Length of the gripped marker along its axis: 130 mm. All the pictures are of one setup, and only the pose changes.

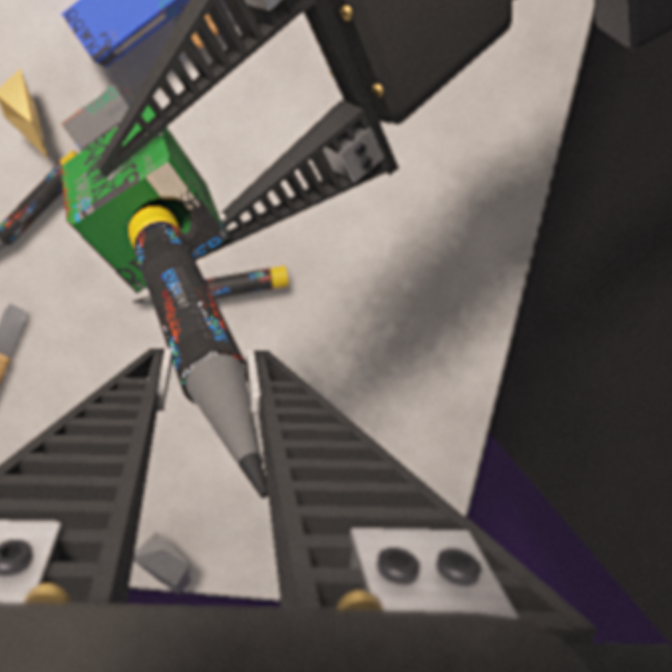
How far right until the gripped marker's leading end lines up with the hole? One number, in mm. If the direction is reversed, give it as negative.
4.6
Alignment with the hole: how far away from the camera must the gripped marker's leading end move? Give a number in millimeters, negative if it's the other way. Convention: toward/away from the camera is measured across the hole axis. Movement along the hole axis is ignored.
0.9
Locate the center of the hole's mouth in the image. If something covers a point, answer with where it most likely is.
[164, 225]

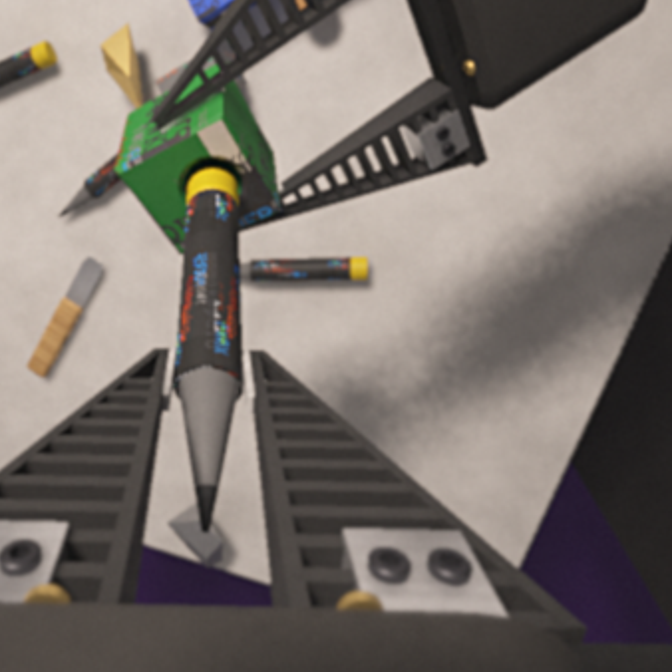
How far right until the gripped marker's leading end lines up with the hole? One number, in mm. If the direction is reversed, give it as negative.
0.0
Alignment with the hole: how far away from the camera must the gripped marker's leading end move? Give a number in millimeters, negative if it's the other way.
0.0
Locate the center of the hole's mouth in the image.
[212, 186]

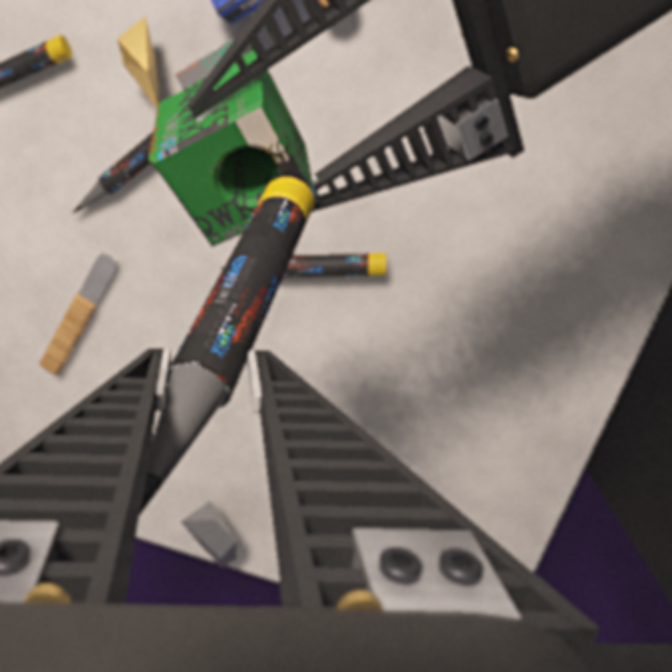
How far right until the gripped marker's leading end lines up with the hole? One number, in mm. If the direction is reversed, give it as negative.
-13.7
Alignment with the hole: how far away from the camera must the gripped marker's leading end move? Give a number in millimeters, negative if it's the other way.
-7.6
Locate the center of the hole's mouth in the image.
[249, 176]

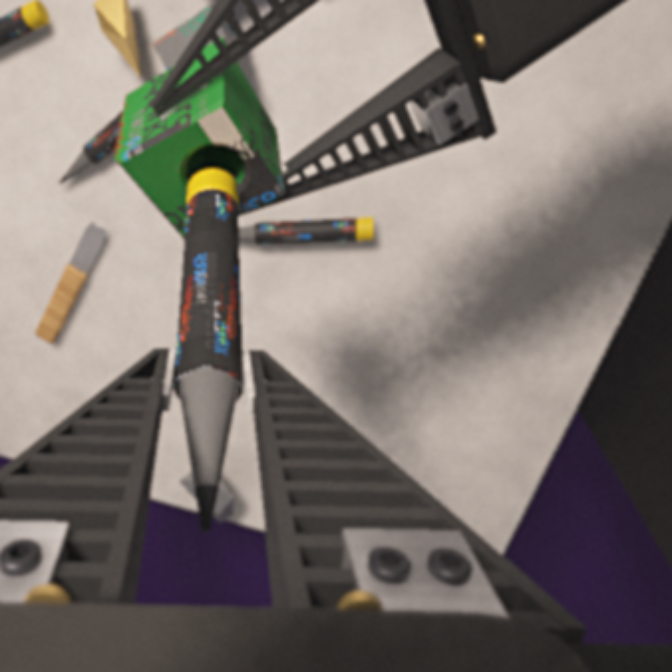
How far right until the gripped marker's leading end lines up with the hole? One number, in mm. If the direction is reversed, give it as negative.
1.0
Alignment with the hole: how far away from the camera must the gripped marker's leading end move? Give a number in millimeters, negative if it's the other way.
-5.3
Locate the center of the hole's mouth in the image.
[215, 173]
